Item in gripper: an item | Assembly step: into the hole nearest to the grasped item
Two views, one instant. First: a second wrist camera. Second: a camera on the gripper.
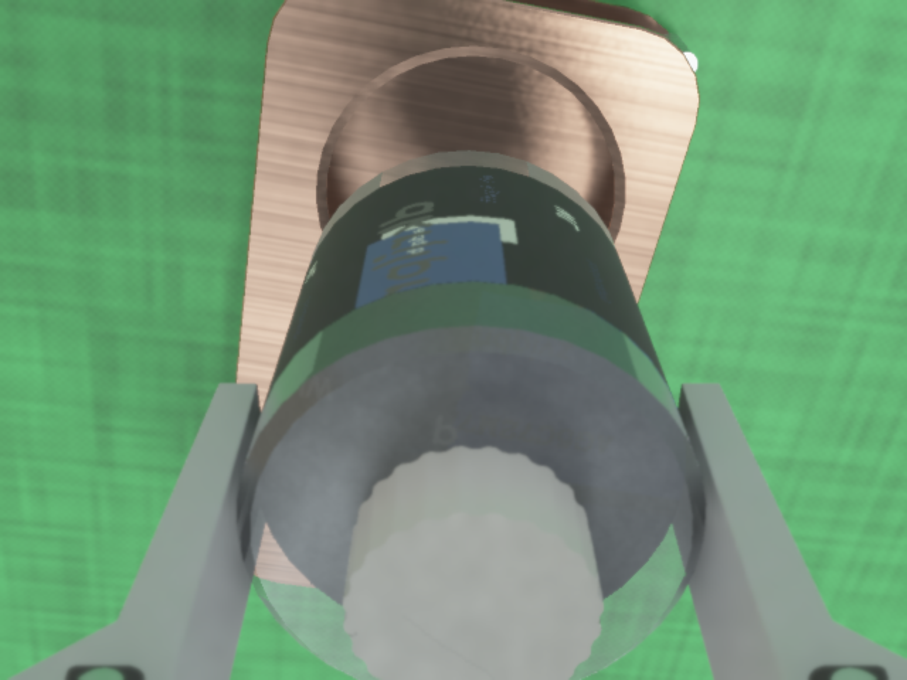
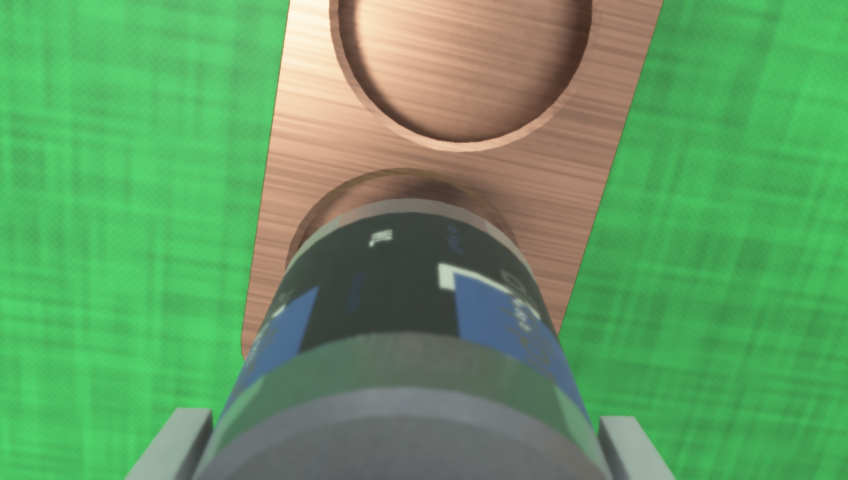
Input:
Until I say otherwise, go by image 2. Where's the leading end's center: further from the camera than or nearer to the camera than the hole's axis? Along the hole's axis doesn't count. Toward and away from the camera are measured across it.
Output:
Nearer
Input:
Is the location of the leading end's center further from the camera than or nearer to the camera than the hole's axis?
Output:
Nearer
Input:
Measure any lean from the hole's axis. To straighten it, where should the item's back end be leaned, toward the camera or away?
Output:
It should be leaned toward the camera.
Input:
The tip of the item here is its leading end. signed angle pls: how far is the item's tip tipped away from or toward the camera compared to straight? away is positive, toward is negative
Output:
-3°
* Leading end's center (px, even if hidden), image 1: [465, 300]
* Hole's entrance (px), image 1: [470, 202]
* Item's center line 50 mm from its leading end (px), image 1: [469, 460]
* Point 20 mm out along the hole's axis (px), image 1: [472, 244]
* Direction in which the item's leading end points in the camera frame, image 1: [0.00, -0.46, 0.89]
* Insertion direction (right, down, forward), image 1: [0.00, -0.51, 0.86]
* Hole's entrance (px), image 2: [404, 285]
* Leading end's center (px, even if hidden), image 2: [409, 320]
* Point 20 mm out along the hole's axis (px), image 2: [403, 318]
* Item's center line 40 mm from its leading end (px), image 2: [406, 444]
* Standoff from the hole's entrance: 32.0 mm
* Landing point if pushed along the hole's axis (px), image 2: [410, 266]
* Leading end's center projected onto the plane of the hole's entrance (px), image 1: [463, 226]
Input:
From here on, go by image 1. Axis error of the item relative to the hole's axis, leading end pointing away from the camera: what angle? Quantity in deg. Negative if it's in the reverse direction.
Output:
+3
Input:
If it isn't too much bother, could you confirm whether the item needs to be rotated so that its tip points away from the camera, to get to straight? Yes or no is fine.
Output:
No
